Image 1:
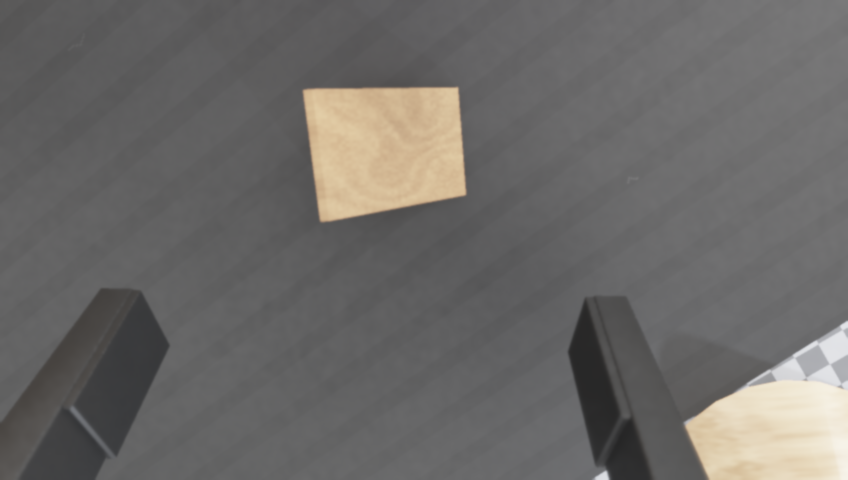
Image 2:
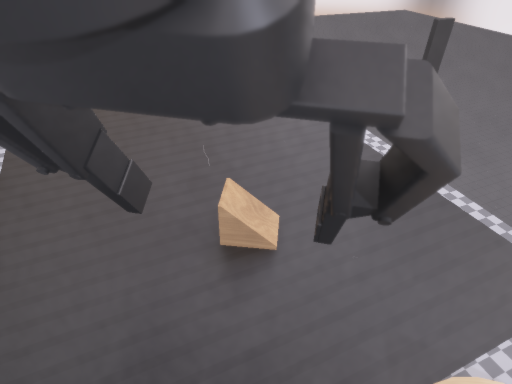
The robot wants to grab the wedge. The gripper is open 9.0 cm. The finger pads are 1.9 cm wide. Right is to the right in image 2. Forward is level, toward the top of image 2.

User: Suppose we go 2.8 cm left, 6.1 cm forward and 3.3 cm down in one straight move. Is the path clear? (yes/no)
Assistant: no
